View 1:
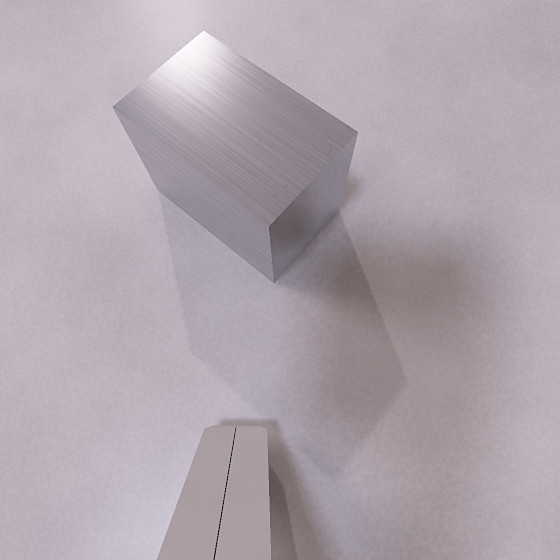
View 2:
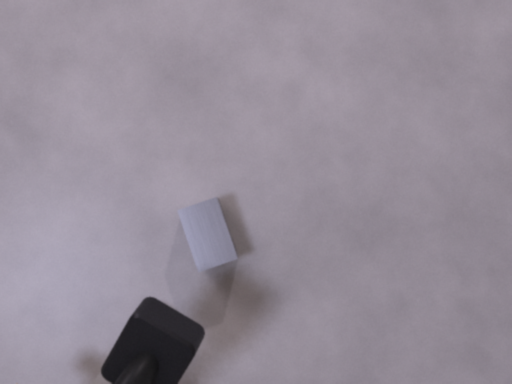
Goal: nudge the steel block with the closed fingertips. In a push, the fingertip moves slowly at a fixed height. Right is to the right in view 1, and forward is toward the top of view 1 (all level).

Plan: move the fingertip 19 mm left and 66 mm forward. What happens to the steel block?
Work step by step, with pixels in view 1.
The push goes from (237, 435) to (171, 159).
In view 1, it goes mostly up.
The center of mass is at (241, 166). Projected to the push's height, it's at (245, 191).
The push's line passes left of the center of mass.
Pushing up, left of the center of mass, turns it clockwise.
Answer: It slides, and turns clockwise by about 25° (seen from above).
